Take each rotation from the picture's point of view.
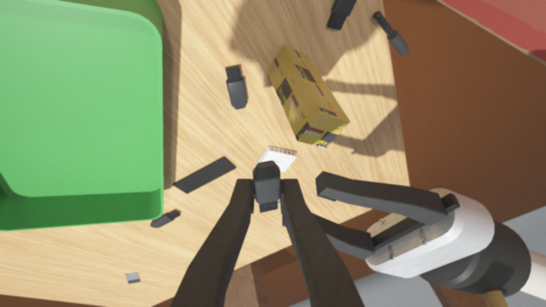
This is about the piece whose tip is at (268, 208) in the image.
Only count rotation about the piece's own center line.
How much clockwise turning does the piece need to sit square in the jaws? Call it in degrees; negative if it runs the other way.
13
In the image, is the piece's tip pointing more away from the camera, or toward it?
away
